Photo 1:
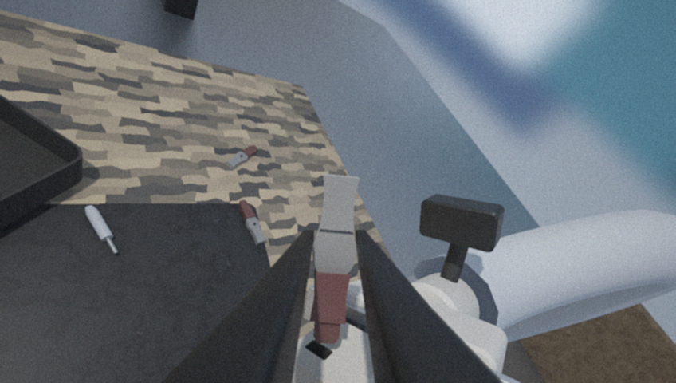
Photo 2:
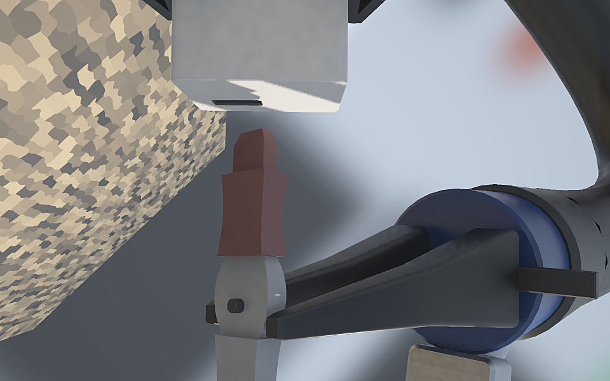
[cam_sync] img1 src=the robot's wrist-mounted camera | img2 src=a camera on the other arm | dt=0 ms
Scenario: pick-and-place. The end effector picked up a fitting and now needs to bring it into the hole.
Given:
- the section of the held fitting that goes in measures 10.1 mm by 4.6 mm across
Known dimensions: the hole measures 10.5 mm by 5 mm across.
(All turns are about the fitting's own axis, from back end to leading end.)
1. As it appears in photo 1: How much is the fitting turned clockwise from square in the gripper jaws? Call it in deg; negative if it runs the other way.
0
